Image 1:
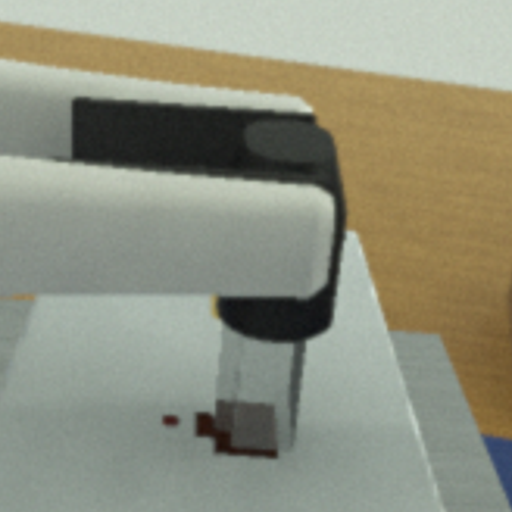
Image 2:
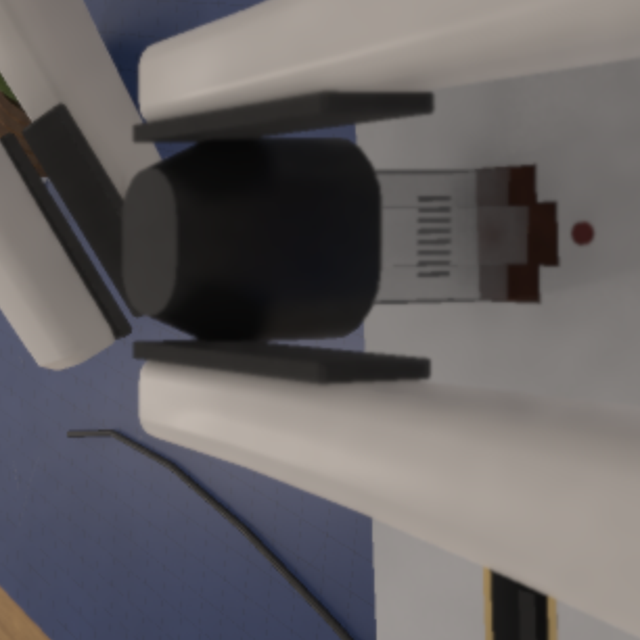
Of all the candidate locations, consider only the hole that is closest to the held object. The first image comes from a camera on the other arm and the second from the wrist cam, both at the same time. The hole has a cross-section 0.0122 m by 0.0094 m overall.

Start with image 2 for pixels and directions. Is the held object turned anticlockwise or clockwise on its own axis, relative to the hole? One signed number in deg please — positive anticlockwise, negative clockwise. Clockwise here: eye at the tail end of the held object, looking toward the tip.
0.0

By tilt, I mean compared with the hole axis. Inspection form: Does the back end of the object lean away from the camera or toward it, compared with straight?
The back end leans 1.6° toward the camera.

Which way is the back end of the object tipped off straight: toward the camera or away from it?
The back end is tipped toward the camera.

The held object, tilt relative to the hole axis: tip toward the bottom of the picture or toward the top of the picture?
Down

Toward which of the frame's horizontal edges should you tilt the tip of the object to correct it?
Toward the top edge

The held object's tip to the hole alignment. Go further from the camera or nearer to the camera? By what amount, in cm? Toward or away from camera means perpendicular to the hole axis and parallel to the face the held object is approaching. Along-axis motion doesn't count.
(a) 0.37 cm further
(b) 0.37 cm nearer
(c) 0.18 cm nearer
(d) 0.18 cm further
c

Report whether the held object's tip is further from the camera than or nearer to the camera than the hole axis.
Further

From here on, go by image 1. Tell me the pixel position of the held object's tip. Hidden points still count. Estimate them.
(261, 421)

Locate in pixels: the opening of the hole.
(245, 427)

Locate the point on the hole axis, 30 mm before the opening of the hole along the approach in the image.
(274, 176)

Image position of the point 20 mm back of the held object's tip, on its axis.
(277, 262)

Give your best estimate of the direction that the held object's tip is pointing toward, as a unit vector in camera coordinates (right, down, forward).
[-0.07, 0.86, 0.51]

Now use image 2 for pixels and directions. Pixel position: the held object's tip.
(481, 235)

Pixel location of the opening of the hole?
(507, 234)

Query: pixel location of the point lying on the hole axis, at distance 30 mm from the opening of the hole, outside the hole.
(202, 260)

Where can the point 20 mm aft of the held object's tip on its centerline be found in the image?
(286, 239)

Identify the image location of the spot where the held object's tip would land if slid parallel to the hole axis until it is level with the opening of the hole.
(492, 234)

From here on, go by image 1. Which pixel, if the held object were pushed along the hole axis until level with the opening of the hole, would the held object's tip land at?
(260, 429)

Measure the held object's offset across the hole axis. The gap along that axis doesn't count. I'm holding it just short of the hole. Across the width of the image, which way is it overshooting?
To the right.
